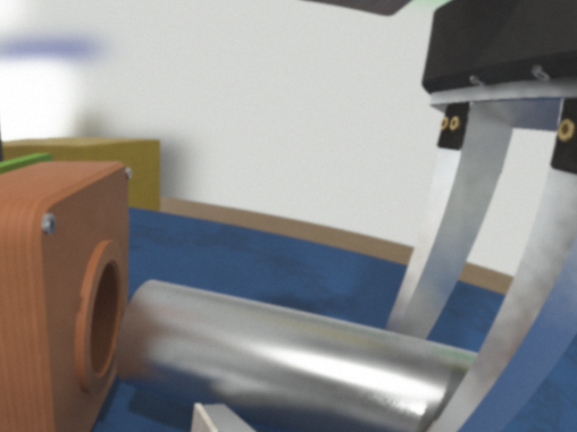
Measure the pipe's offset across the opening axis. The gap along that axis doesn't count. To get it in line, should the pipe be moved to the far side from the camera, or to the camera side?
To the camera side, 4.1 mm.

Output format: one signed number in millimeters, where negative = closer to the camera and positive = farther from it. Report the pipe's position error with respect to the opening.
4.1

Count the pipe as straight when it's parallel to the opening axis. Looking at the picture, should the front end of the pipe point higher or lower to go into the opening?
lower

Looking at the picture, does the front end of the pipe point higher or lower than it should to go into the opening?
higher

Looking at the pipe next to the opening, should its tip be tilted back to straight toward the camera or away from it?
Its tip should be tilted back toward the camera.

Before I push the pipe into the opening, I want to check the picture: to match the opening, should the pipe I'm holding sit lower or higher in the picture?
higher

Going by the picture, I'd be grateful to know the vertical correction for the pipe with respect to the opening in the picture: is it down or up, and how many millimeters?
Up, 3.7 mm

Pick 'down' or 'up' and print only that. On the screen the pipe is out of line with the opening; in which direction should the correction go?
up
